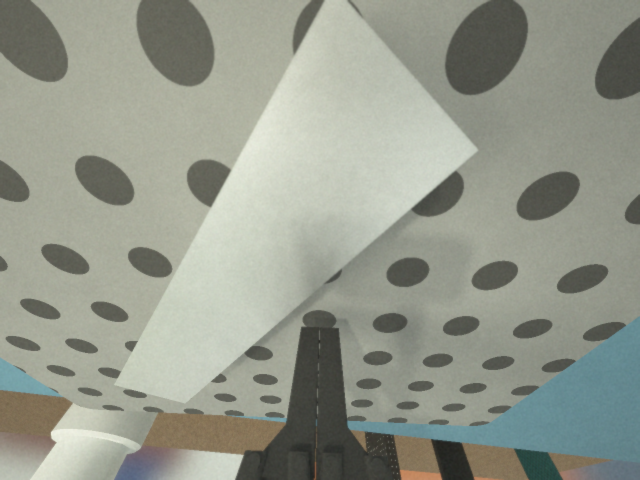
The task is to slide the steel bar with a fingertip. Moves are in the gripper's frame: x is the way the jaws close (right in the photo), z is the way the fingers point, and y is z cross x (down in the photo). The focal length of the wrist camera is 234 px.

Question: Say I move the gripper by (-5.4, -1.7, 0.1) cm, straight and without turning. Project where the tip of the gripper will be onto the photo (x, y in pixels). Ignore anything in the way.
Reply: (208, 314)

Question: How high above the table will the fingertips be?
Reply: 1.7 cm

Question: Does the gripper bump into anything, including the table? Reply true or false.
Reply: true

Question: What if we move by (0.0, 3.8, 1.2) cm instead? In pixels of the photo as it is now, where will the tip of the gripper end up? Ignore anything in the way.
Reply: (319, 350)

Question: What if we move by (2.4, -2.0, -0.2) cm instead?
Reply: (372, 321)

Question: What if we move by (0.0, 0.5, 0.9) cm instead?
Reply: (319, 327)

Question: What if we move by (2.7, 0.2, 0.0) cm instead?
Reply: (370, 341)
